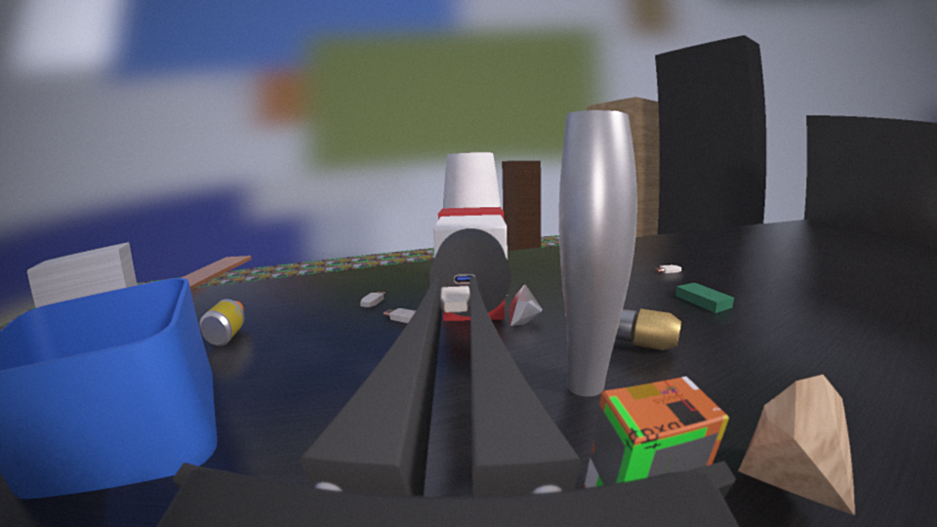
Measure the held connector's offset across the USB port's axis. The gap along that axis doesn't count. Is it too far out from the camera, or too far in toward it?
Too far out from the camera, 4.6 mm.
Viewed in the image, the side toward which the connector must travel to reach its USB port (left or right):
Right
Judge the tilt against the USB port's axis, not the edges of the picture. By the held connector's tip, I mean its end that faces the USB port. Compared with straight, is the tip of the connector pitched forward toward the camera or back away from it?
The tip is pitched back away from the camera.
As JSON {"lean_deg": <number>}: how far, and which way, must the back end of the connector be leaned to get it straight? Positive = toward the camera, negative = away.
{"lean_deg": -4}
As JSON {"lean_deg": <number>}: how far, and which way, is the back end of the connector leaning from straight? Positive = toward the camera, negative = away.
{"lean_deg": 4}
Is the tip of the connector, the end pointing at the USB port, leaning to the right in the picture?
No
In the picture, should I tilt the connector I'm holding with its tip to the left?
No
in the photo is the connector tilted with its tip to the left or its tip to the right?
left
